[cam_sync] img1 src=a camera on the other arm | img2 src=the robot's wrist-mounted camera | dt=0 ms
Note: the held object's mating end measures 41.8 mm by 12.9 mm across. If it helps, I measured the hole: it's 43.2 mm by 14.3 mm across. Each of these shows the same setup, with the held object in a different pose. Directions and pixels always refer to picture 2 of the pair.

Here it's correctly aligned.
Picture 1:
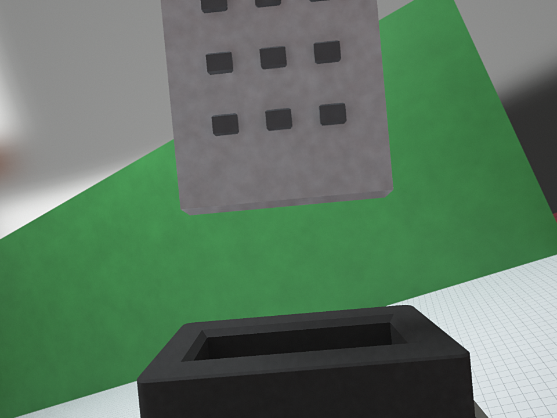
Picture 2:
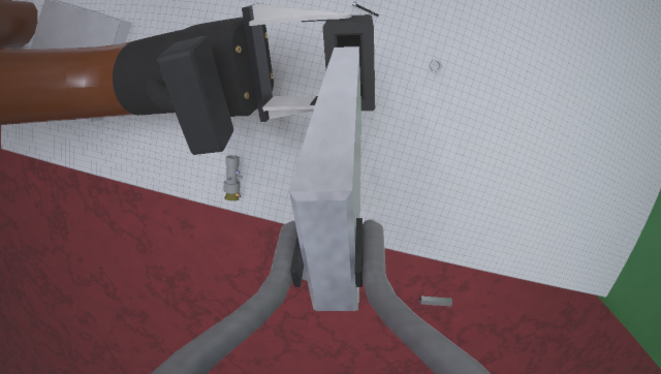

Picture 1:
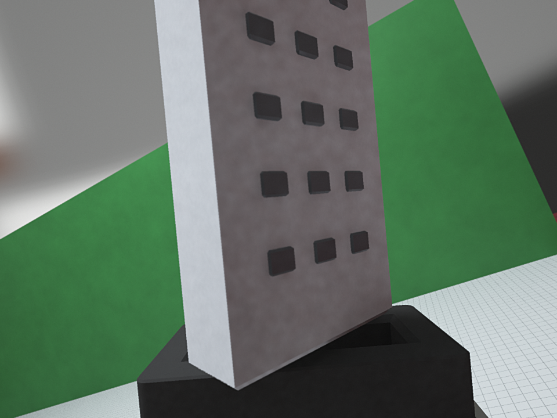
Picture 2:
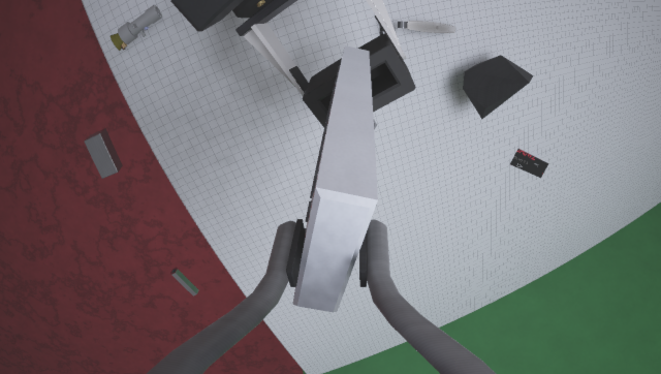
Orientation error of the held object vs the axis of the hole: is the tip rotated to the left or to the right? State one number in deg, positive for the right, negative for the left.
0
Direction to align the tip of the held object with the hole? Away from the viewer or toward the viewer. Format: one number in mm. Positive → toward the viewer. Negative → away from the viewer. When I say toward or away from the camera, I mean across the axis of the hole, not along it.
-6.2
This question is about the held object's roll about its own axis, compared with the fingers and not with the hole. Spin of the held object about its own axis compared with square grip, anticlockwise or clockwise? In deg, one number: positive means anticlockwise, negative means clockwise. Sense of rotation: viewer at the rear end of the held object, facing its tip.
-16
